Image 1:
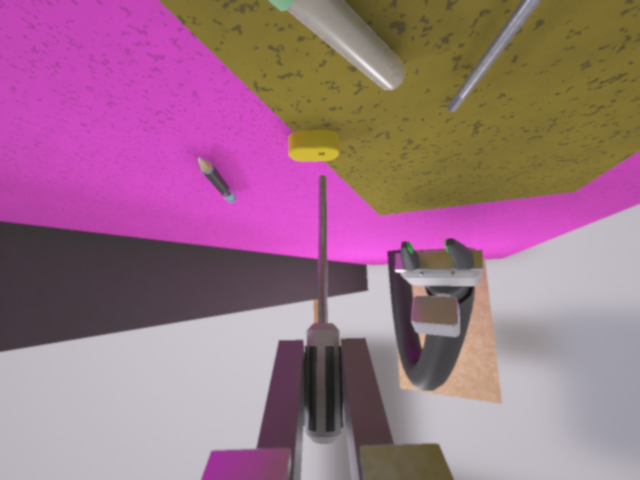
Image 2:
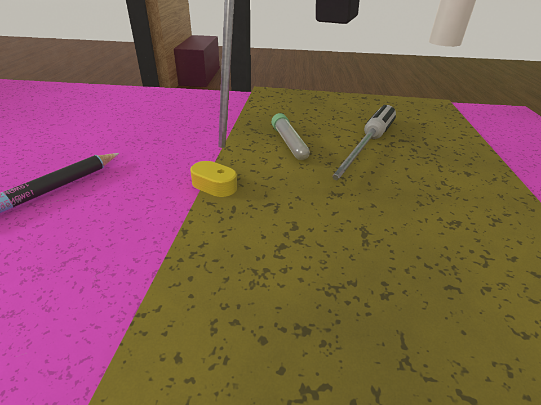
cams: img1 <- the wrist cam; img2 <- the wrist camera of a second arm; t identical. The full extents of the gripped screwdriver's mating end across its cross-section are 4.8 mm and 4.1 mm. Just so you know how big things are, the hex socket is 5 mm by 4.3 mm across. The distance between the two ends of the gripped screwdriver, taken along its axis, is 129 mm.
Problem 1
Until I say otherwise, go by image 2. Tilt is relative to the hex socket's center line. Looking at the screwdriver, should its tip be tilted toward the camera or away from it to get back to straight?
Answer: away

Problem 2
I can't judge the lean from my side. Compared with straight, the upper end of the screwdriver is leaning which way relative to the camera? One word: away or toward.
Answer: away

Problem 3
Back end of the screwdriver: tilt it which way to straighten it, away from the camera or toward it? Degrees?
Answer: Toward the camera, 10.2°

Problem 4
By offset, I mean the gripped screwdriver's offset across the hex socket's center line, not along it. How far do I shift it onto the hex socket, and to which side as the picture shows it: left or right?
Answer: 2 mm to the left

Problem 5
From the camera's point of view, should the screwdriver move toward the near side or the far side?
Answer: Toward the near side.

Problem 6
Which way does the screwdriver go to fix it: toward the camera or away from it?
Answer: Toward the camera, 2 mm.

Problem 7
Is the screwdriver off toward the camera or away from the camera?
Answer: away from the camera

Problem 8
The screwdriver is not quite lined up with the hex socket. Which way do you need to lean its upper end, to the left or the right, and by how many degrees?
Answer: To the left, 6.3°

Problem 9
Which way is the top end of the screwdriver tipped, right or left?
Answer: It's tipped right.

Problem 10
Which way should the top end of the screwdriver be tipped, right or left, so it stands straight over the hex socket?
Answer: It should be tipped left.
